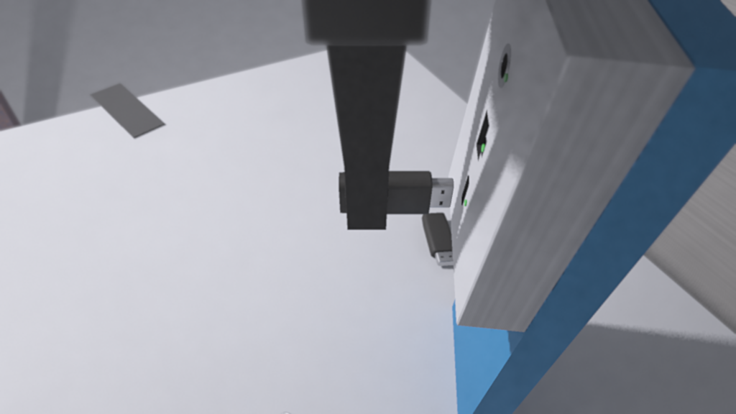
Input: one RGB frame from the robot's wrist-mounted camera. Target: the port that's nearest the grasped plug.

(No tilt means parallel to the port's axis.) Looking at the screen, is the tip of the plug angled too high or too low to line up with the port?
Too high

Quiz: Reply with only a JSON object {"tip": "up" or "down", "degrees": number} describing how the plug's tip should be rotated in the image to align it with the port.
{"tip": "down", "degrees": 5.8}

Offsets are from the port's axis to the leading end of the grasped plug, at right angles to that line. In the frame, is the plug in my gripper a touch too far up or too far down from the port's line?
down

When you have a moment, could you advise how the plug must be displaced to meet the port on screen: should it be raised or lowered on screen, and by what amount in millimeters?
Raised, 1.1 mm

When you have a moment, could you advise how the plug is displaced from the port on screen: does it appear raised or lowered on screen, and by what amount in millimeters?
Lowered, 1.1 mm
